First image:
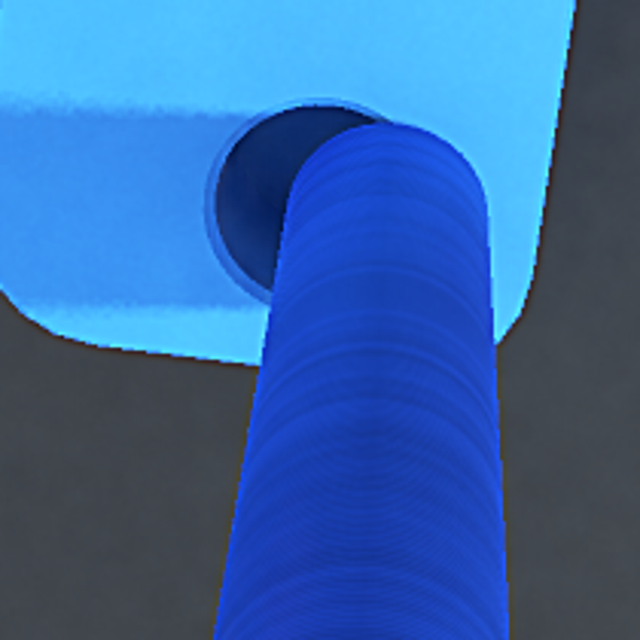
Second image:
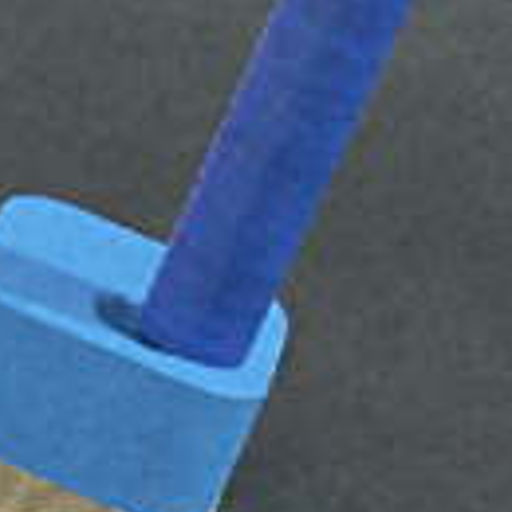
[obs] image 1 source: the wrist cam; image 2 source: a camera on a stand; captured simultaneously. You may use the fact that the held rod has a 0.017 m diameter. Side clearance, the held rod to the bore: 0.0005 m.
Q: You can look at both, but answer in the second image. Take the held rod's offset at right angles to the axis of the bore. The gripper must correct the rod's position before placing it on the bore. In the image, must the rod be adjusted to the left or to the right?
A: To the left
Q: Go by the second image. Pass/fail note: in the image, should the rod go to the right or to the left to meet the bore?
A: To the left
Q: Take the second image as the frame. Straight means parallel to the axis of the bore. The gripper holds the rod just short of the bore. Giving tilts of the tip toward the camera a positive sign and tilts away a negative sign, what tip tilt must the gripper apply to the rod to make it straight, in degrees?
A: +1.9°
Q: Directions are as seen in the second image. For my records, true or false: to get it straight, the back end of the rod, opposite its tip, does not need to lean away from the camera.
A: False
